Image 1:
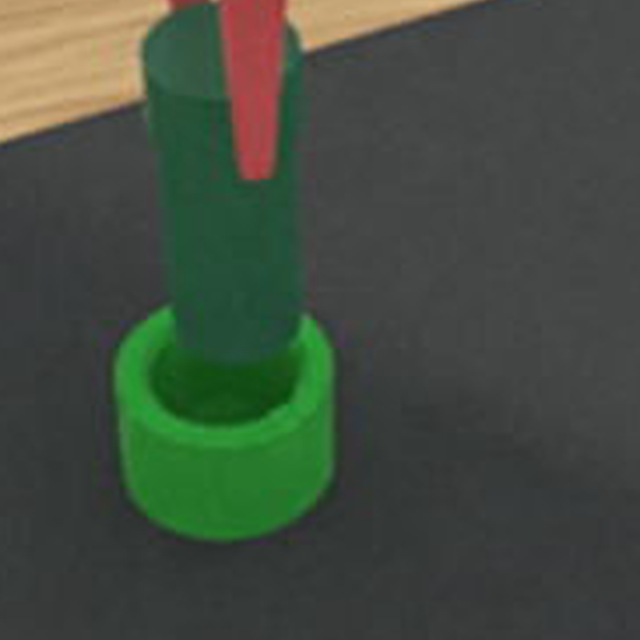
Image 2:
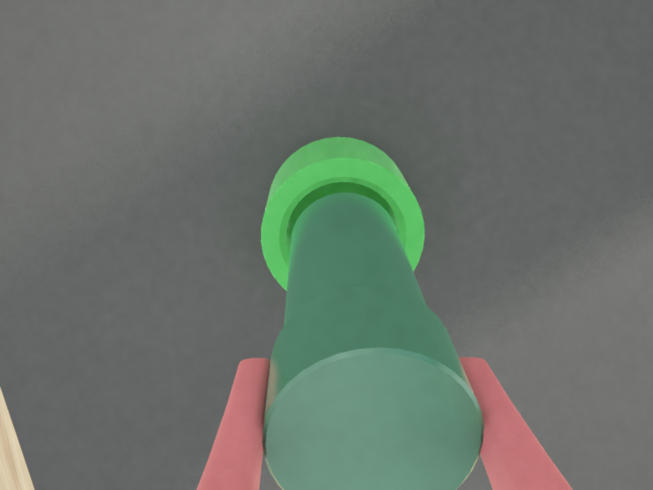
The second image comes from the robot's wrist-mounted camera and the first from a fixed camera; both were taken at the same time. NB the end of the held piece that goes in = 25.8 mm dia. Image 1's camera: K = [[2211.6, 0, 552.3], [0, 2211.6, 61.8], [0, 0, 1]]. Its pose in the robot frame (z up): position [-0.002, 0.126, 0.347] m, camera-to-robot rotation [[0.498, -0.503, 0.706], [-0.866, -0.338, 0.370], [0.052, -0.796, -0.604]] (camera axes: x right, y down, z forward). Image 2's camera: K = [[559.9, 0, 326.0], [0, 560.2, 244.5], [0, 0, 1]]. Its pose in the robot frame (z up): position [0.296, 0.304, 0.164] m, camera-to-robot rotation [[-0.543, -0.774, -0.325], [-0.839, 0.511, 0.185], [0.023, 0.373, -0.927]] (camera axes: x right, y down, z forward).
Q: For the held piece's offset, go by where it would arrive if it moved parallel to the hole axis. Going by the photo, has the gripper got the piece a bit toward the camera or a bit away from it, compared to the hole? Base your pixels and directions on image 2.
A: A bit toward the camera, 3.4 mm.
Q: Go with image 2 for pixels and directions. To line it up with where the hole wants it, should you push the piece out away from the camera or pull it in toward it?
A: Push out
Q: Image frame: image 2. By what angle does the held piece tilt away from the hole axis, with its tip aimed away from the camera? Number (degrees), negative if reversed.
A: -1
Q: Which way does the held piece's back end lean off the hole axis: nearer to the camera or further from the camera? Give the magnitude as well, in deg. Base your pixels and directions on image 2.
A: 1° further
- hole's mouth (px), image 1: [224, 366]
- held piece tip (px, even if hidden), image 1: [238, 324]
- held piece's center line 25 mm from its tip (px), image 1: [232, 230]
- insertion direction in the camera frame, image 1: [-0.05, 0.80, 0.60]
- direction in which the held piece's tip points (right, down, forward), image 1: [-0.04, 0.79, 0.61]
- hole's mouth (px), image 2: [343, 238]
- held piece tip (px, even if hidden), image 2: [343, 240]
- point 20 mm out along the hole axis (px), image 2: [347, 270]
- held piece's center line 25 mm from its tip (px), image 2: [350, 287]
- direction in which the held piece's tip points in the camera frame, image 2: [-0.03, -0.39, 0.92]
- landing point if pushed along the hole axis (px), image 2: [341, 226]
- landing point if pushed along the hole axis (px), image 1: [239, 360]
